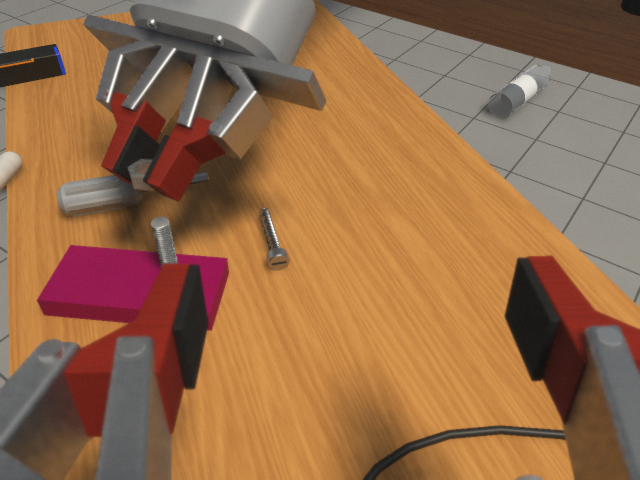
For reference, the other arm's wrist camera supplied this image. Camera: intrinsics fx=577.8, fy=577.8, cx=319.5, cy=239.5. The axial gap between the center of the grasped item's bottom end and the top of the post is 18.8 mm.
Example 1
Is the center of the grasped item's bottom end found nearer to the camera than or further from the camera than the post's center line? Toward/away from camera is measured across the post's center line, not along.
further
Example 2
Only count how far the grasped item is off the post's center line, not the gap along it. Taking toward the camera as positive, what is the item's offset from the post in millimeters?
-6.0 mm
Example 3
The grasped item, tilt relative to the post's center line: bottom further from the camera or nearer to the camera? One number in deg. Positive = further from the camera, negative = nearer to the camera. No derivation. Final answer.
-0.9
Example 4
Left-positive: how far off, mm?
1.1 mm
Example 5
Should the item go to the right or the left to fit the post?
It should go to the right.
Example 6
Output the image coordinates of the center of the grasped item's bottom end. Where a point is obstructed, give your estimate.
(147, 181)
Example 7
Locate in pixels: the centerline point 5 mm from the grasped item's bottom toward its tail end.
(145, 171)
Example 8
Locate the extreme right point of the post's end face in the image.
(168, 220)
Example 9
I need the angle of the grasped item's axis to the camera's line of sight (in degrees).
55.3
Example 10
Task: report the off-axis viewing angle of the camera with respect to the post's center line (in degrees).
50.4
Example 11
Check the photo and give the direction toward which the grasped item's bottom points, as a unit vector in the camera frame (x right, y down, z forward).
[0.00, 0.74, 0.67]
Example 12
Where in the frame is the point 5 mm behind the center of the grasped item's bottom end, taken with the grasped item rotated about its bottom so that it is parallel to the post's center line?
(145, 171)
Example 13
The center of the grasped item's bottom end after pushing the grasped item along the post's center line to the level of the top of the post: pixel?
(155, 214)
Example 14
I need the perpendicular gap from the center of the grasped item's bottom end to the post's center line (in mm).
6.1
